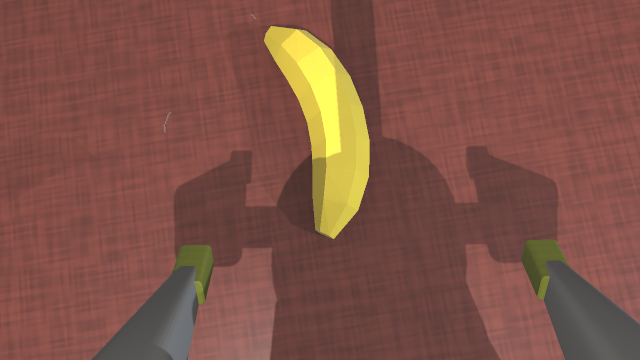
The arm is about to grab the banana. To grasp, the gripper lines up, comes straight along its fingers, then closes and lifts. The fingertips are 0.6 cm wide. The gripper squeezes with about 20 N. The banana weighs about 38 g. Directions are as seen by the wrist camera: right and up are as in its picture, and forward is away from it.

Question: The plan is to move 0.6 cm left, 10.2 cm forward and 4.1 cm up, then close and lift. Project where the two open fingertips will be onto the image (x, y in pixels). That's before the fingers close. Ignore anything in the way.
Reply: (241, 138) and (433, 135)

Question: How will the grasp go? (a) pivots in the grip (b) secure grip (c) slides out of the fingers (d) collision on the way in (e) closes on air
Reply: b

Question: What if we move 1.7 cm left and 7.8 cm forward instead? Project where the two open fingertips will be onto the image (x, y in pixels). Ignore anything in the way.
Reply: (207, 231) and (417, 227)

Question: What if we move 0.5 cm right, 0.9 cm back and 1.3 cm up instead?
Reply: (226, 212) and (553, 207)

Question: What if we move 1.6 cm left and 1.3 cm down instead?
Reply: (157, 299) and (466, 294)

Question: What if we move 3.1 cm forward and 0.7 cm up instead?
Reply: (229, 223) and (490, 219)

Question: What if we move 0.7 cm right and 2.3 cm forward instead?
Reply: (245, 246) and (517, 241)
